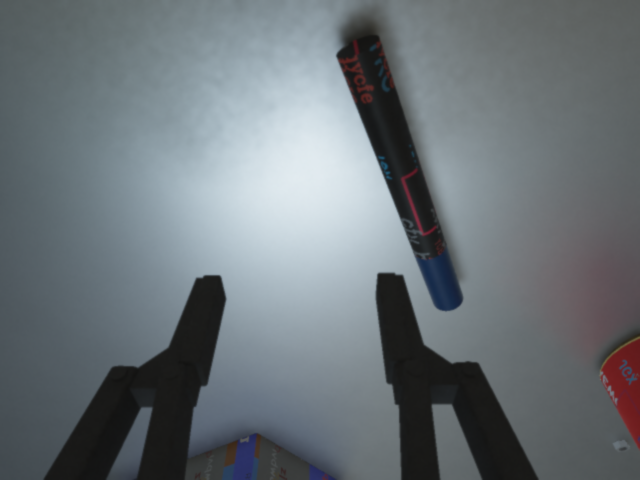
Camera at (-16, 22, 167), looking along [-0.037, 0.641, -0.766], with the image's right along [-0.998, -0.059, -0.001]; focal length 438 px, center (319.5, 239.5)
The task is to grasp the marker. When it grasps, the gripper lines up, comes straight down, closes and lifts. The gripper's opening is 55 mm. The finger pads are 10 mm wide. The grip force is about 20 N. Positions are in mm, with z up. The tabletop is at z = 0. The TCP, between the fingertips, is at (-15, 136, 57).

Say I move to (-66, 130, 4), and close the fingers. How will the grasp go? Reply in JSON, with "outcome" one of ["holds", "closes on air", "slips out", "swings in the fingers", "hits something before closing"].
{"outcome": "holds"}

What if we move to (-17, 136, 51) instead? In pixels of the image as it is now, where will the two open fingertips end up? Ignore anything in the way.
(231, 276) and (379, 274)

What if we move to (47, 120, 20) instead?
(78, 185) and (216, 183)
